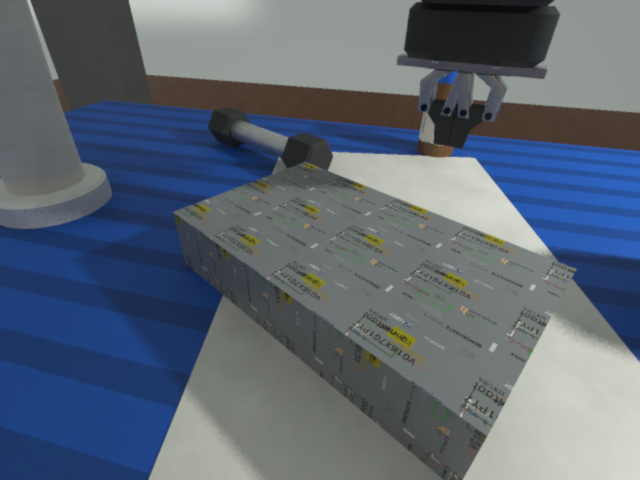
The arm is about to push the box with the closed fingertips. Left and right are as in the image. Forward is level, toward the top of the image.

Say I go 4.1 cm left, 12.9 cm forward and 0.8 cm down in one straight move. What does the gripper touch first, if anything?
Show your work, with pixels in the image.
Path of the gripper's tip: (449, 143) to (369, 106)
Height above the table: 7.5 cm to 6.7 cm
Nothing is in the way.
Answer: Nothing
